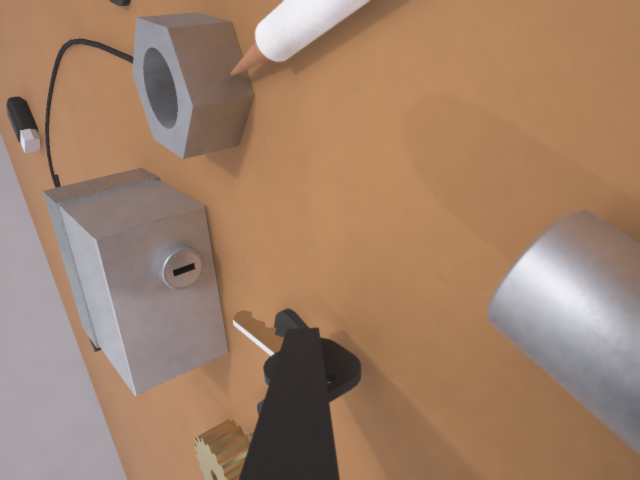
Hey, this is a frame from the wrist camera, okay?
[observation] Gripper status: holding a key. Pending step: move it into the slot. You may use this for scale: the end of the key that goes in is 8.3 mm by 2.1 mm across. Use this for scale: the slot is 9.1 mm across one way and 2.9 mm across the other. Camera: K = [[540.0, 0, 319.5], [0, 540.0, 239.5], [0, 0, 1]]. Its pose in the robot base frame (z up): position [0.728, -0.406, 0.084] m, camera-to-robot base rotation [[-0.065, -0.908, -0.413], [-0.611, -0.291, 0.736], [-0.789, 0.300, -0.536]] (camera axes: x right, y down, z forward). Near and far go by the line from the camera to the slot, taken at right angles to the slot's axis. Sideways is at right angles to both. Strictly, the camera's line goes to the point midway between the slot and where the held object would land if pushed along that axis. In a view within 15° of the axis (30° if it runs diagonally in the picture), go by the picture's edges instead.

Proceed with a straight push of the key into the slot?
Yes. It's lined up and straight, so guide it straight in.
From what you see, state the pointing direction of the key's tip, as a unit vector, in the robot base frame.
[0.00, 1.00, 0.00]
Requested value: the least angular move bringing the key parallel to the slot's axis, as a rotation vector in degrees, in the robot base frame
[0, 0, 0]
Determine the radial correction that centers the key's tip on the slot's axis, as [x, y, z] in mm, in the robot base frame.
[0.0, 0.0, -0.4]
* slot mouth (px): (184, 269)
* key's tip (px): (239, 314)
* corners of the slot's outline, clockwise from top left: (172, 270), (194, 262), (195, 269), (173, 276)
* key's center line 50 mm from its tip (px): (335, 388)
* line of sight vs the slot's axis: 32.2 deg
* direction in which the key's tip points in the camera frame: [-0.61, -0.29, 0.73]
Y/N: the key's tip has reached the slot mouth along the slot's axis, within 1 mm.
no
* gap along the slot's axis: 44.0 mm
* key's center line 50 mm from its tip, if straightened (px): (335, 389)
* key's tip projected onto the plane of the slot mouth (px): (183, 269)
